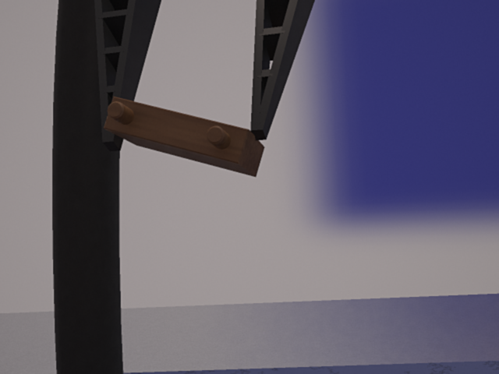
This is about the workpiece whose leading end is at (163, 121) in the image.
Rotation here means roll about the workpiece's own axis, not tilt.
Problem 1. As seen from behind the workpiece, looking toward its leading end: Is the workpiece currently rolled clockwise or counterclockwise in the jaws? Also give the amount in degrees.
18° counterclockwise
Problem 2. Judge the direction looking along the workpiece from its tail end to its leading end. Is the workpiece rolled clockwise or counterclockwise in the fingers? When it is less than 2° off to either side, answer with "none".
Counterclockwise
